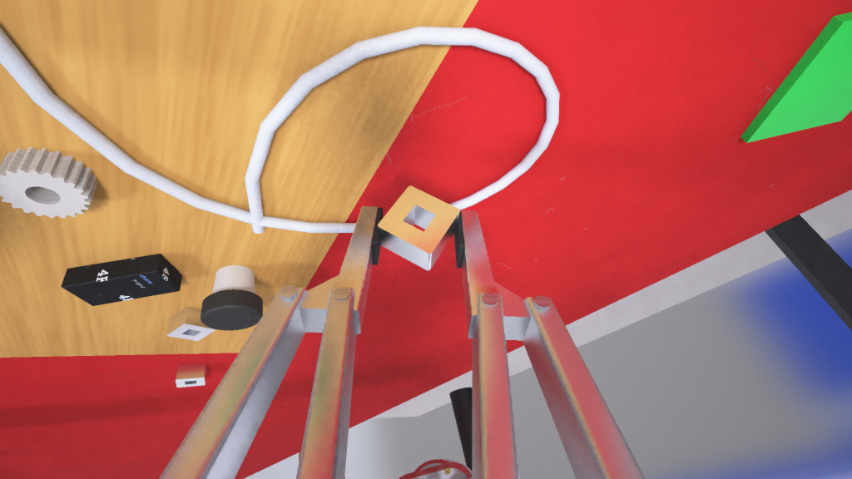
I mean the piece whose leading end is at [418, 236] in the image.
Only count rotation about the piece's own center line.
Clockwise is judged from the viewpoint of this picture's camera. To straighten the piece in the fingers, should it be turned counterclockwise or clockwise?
counterclockwise

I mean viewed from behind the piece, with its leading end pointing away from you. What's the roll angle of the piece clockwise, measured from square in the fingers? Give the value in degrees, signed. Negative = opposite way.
29

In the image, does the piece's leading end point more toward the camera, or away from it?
away

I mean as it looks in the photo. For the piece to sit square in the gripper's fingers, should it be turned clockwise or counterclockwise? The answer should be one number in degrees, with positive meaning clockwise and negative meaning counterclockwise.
-29
